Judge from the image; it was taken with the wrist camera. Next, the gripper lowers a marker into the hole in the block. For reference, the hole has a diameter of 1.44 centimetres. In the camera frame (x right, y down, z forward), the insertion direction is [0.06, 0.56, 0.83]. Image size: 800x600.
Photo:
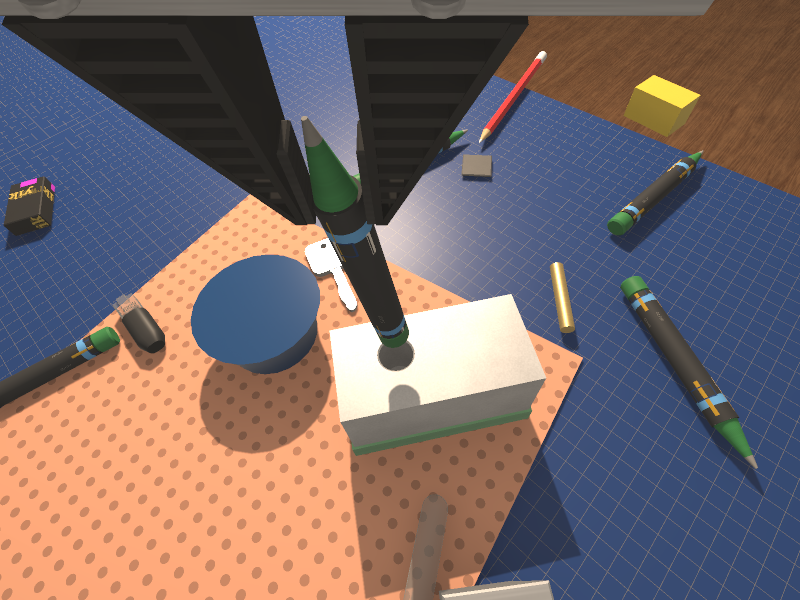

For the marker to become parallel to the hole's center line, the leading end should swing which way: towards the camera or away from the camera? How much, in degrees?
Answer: Towards, 5.2°
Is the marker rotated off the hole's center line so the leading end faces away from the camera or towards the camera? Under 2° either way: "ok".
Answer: Away
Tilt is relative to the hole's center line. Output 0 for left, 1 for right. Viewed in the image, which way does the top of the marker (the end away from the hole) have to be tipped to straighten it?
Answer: 1
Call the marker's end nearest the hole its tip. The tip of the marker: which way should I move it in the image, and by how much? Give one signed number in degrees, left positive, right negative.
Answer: 5.7°
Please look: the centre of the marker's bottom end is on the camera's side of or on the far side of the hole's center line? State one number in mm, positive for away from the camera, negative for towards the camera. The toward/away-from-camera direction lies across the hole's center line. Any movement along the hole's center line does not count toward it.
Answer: 0.6
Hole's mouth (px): [395, 354]
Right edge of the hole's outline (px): [412, 351]
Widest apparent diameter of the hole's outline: 34 px
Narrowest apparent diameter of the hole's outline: 31 px
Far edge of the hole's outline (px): [393, 339]
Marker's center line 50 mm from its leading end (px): [366, 268]
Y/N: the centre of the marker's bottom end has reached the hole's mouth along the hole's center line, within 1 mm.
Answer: No
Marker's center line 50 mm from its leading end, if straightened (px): [381, 252]
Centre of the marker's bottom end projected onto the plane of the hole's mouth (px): [397, 352]
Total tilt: 7.7°
